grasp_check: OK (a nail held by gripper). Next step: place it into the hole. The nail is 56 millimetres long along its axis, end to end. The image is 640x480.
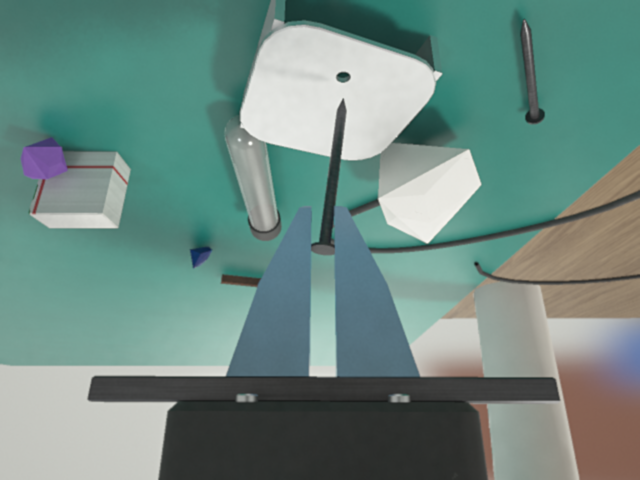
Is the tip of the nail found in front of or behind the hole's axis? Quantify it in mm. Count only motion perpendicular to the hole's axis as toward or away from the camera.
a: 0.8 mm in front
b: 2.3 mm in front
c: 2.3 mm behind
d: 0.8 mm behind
c

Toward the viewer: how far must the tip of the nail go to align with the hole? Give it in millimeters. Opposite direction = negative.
2.3

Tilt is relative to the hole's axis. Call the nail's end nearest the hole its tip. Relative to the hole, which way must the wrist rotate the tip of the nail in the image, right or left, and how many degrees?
Left, 7 degrees

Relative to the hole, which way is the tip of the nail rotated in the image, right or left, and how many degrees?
Right, 7 degrees

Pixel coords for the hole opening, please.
[343, 77]

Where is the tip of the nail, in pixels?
[343, 98]

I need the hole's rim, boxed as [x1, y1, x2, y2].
[335, 71, 350, 82]

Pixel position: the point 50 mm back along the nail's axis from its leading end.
[326, 230]

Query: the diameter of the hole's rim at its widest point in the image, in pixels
15 px

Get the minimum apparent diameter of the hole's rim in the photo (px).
11 px

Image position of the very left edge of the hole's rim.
[335, 77]

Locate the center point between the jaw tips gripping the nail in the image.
[322, 209]

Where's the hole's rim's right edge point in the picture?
[350, 76]

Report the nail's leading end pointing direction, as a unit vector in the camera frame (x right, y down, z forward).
[0.12, -0.91, 0.39]

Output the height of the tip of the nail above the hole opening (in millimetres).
7.1 mm

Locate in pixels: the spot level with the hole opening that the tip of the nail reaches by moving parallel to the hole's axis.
[342, 82]

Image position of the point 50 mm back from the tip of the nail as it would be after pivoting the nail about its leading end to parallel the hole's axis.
[346, 232]

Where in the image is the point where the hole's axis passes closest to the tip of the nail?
[343, 93]
